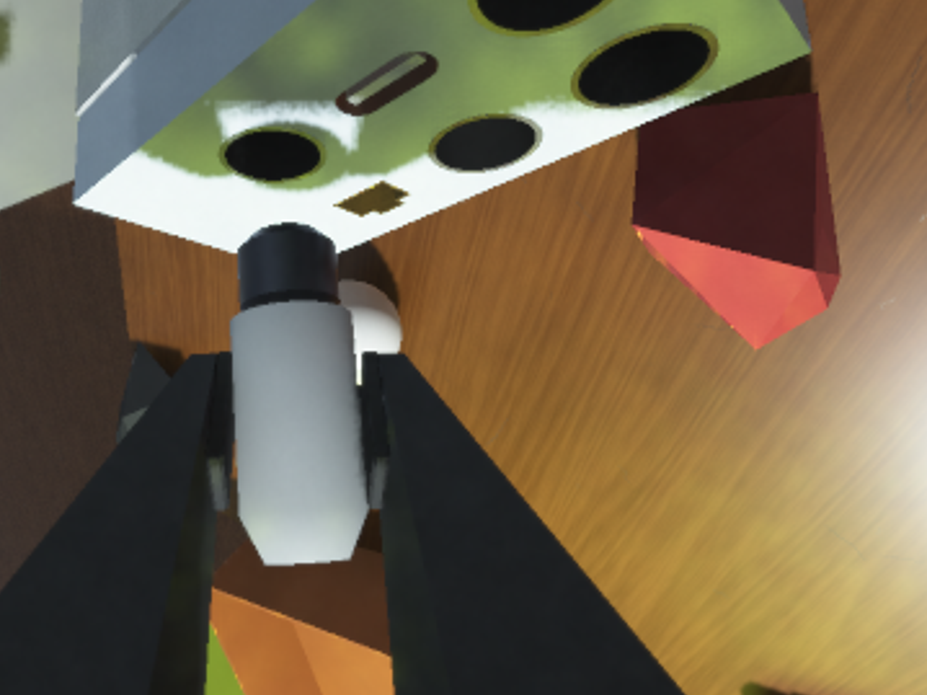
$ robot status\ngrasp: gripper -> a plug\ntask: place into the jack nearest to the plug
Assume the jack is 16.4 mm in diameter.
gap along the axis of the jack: 16.6 mm
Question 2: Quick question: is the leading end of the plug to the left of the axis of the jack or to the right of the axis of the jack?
right
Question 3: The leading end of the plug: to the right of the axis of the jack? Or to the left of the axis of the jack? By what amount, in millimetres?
2.1 mm right
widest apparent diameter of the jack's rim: 96 px
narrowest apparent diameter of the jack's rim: 50 px
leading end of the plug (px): x=285, y=237
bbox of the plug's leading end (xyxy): [251, 222, 319, 251]
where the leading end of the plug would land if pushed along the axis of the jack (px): x=285, y=142
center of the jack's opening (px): x=272, y=156
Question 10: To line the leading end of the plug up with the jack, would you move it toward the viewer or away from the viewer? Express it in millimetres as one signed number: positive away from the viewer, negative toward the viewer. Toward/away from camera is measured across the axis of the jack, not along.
4.5
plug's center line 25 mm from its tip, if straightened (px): x=285, y=390
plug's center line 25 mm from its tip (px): x=295, y=390
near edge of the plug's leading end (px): x=285, y=222
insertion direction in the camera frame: [-0.01, -0.98, 0.19]
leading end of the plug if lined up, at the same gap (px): x=272, y=248
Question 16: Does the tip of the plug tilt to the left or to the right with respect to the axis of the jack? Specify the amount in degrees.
3° left
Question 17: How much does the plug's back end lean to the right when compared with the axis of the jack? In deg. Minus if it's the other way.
3
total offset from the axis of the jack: 4.9 mm
